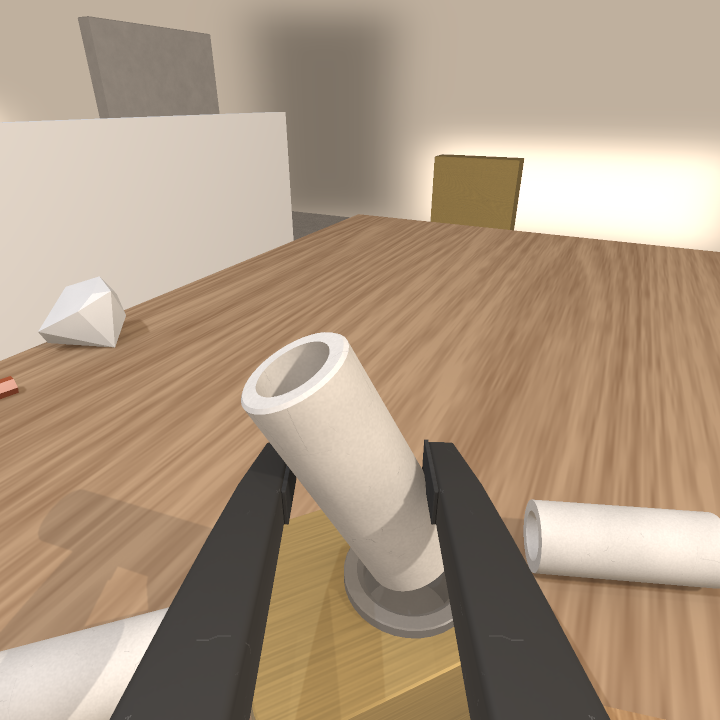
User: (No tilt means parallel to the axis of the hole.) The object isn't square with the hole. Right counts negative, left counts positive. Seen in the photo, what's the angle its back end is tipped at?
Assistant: 25°
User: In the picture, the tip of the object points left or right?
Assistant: right
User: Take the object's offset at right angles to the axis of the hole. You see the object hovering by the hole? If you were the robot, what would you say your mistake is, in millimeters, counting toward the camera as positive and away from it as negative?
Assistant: +1.0 mm
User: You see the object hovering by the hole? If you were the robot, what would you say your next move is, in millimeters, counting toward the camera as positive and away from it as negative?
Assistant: -1.0 mm
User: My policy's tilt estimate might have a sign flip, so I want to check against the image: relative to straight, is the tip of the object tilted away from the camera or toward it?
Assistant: The tip is tilted away from the camera.
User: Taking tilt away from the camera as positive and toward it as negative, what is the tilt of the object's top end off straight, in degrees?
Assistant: -8°
